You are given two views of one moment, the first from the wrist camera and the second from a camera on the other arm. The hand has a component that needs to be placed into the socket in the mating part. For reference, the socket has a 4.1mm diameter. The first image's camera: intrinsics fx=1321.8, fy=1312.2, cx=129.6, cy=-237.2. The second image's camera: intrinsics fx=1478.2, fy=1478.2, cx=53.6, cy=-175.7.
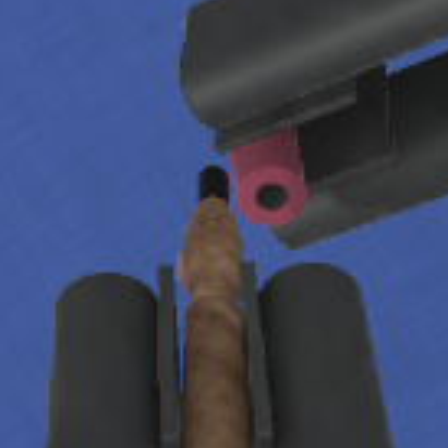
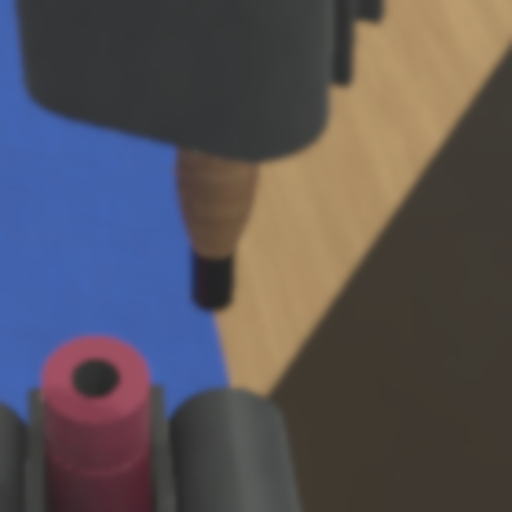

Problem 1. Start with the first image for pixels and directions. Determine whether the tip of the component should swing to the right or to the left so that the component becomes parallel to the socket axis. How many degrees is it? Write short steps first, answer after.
Tip at (213, 177)
30 mm back along its center line: (215, 374)
If it were straight, that would be at (228, 374)
The difference has a component of 13.4 px to the left
At about 10.44 px/mm, that's 13.4 / 10.44 = 1.3 mm
Its back end leans asin(1.3 / 30) = 2° that way, so its tip points to the right
=> left, 2 deg

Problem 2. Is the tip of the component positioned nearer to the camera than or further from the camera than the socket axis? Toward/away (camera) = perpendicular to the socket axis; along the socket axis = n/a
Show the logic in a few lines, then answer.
The first image: tip at (213, 177), socket at (271, 196)
The second image: tip at (211, 297), socket at (95, 378)
Let g be the gap along the axis, d the offset away from the first image's camera, and s the offset to the right in the first image
s ≈ -6.7 mm
In the first image it looks -2.9 mm out along the axis: 0.62 g + 0.79 d + 0.03 s = -2.9
In the second image it looks 9.6 mm across the axis (right is positive): -0.92 d - 0.4 s = 9.6
Solving: g = 5.2 mm, d = -7.5 mm
=> nearer
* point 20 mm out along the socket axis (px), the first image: (288, 314)
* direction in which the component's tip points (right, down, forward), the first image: [0.05, -0.33, 0.94]
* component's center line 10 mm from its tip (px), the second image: (215, 200)
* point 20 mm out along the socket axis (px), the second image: (88, 190)
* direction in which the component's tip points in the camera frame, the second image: [0.02, 0.89, 0.45]
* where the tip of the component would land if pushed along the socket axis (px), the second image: (211, 343)
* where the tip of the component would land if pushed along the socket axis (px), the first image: (210, 150)

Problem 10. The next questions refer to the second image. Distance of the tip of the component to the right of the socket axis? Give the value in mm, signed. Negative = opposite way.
9.4

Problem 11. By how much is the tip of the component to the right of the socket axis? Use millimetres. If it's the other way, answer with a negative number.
9.4
